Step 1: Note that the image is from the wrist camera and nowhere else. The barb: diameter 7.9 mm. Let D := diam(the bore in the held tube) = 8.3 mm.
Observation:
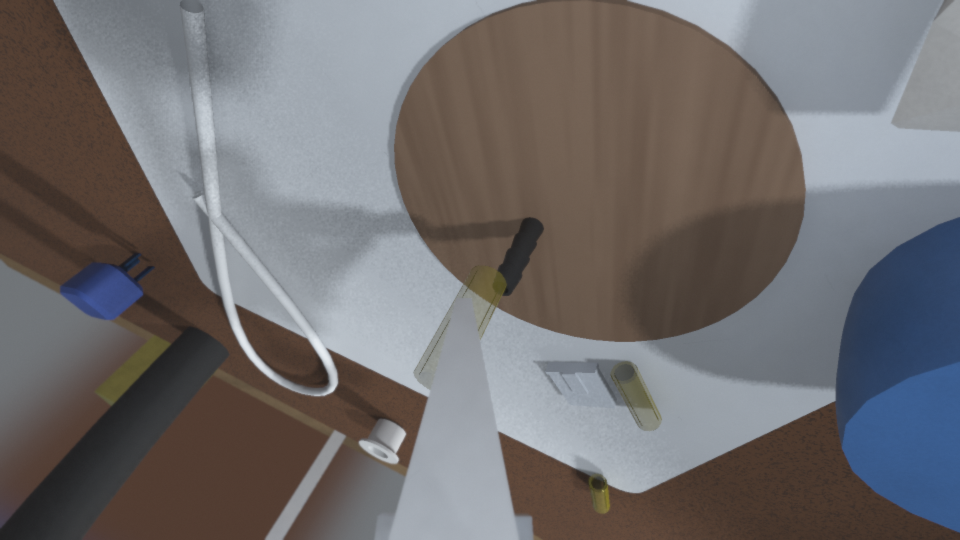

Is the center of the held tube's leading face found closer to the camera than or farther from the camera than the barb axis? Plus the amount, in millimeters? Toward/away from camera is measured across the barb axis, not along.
1.7 mm closer
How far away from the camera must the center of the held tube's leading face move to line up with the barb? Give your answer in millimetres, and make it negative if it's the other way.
1.7
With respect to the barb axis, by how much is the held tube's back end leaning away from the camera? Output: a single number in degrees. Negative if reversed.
0
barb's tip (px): x=502, y=289
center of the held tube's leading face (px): x=488, y=278
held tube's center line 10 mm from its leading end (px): x=475, y=303
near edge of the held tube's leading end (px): x=493, y=267
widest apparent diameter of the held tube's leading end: 38 px
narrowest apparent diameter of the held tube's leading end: 23 px
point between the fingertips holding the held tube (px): x=464, y=320
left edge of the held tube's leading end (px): x=471, y=270
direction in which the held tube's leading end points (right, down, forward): [0.38, -0.69, 0.62]
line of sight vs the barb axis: 53°
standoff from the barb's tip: 0.2 mm
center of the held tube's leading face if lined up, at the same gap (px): x=501, y=289
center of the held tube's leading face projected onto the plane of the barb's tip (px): x=488, y=278
